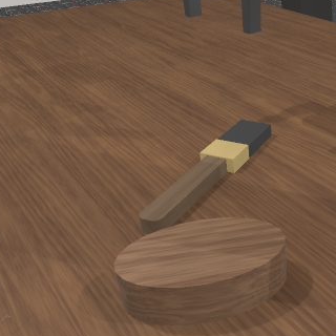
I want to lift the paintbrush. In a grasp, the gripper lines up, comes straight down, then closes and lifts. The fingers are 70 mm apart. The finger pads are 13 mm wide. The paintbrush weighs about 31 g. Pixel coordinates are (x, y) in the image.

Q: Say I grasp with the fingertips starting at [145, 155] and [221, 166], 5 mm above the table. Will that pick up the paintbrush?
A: No.
